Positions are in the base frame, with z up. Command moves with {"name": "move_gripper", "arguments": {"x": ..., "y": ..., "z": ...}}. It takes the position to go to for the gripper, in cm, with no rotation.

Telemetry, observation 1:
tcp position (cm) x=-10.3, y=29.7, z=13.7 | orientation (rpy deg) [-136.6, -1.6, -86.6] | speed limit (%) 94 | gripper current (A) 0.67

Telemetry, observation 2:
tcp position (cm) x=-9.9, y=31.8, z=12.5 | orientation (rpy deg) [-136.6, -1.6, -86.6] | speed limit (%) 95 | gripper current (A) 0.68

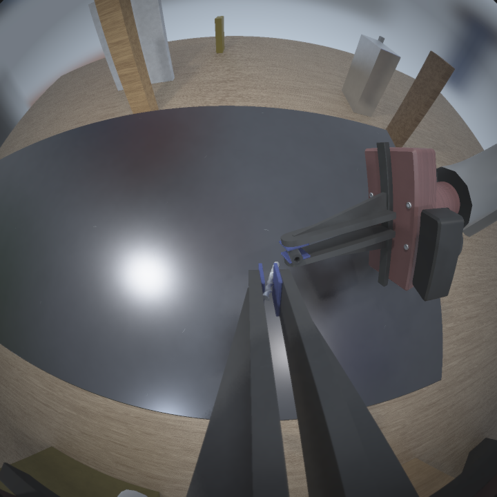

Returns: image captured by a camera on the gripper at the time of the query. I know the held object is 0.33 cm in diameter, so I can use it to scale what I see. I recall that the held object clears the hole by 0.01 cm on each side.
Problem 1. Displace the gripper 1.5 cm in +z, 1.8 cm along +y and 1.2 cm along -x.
{"name": "move_gripper", "arguments": {"x": -11.1, "y": 33.6, "z": 14.0}}
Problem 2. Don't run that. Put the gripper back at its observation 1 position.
{"name": "move_gripper", "arguments": {"x": -10.3, "y": 29.7, "z": 13.7}}
